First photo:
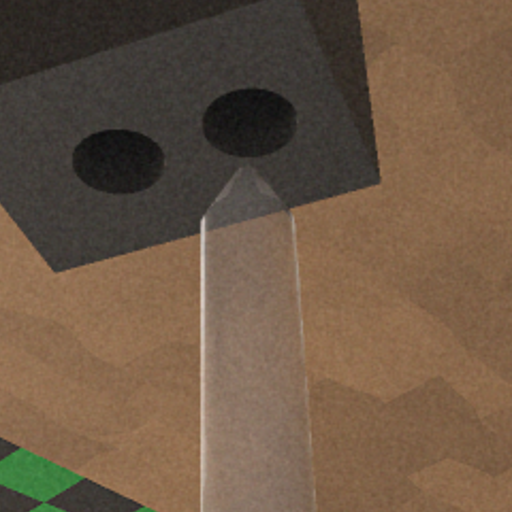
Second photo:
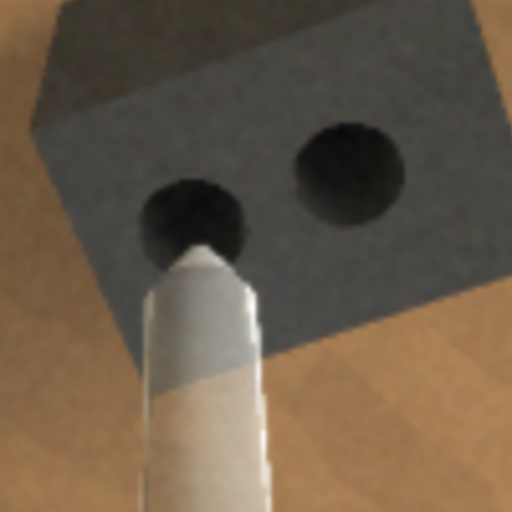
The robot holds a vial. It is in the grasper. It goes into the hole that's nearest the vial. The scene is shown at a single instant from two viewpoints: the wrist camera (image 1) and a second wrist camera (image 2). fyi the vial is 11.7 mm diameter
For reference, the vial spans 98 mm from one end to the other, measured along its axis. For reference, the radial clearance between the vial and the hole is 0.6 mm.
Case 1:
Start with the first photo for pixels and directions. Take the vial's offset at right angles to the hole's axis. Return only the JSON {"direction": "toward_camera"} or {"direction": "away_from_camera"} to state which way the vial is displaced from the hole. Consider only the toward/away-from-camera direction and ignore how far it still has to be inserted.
{"direction": "away_from_camera"}
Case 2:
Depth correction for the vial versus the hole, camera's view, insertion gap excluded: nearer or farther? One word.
nearer
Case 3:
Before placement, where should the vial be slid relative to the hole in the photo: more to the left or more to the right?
It should be slid more to the right.
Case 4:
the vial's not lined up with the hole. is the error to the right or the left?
to the left
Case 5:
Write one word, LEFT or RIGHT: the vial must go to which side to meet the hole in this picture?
RIGHT
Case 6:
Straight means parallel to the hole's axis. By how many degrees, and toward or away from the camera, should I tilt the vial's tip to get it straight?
8 degrees, toward the camera.
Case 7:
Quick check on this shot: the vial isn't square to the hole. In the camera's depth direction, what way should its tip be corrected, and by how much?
Toward the camera, 8°
